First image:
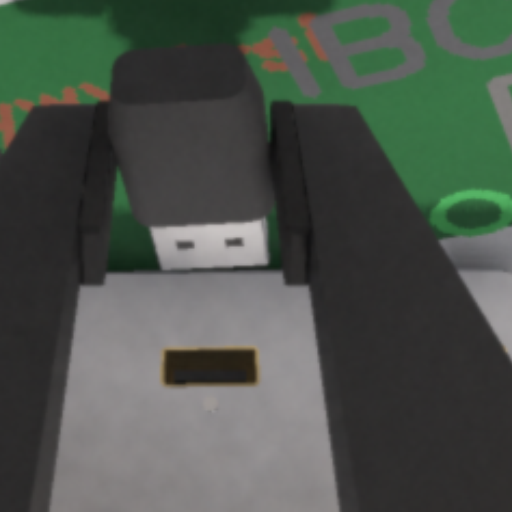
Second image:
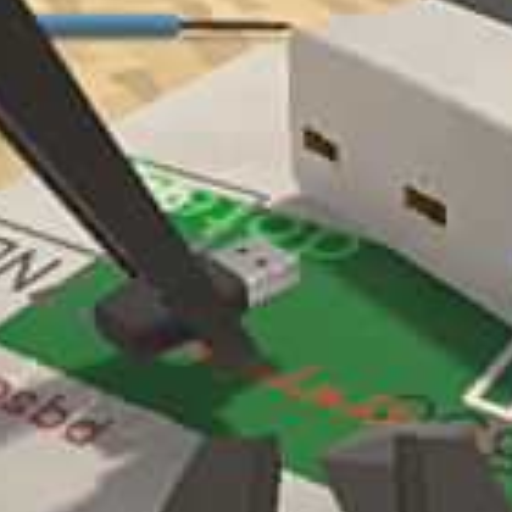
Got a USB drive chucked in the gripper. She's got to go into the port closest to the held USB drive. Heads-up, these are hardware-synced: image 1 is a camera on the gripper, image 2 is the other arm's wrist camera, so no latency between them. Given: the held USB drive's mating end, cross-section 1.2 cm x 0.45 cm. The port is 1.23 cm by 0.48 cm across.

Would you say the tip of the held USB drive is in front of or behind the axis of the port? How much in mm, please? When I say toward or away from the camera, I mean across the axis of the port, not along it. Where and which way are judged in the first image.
0.2 mm in front

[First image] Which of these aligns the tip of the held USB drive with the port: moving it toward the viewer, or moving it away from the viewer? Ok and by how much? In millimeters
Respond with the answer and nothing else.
0.2 mm away

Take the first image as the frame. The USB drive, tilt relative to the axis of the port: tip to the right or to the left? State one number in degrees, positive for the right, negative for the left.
5.1

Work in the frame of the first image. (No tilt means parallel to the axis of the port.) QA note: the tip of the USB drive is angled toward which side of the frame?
Right

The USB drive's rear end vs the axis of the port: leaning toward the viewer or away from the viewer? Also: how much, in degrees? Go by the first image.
0.0°
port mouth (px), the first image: (210,366)
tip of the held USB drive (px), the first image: (214,250)
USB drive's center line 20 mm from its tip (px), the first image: (194,154)
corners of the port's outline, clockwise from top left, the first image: (163,349), (256,349), (257,383), (163,384)
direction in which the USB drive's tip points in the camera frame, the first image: [0.11, 0.62, 0.78]
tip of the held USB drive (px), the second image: (278,256)
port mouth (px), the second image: (424,205)
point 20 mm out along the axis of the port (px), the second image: (339,237)
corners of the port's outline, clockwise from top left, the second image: (404,182), (447,206), (446,229), (403,204)
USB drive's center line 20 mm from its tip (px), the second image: (184,299)
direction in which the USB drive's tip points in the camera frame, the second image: [0.74, -0.39, 0.54]
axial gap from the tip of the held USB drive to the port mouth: 32.4 mm
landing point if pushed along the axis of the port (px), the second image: (421,202)
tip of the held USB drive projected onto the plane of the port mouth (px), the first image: (217,367)

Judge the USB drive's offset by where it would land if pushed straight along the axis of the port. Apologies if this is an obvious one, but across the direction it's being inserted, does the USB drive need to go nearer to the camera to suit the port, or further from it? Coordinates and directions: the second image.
nearer

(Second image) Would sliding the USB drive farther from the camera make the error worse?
Yes
